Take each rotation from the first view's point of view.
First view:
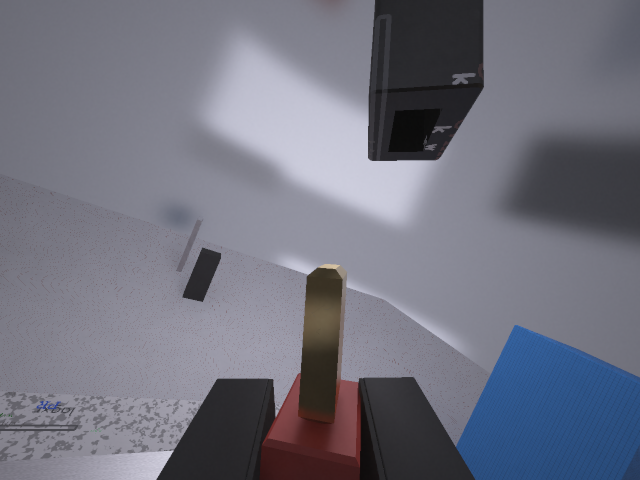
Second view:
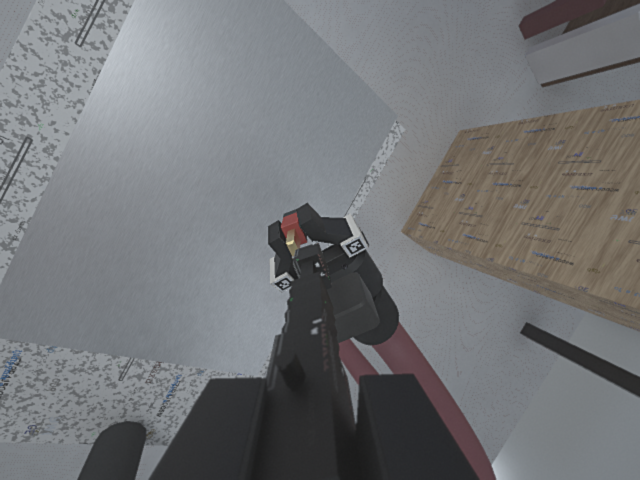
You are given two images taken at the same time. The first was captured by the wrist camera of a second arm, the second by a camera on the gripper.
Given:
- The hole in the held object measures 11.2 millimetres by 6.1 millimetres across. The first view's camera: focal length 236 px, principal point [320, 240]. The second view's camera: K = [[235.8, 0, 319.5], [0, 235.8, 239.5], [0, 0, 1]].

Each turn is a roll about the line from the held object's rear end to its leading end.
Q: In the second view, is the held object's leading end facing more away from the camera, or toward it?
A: Away

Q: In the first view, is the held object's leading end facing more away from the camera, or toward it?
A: Toward

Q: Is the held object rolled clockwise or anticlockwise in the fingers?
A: Clockwise
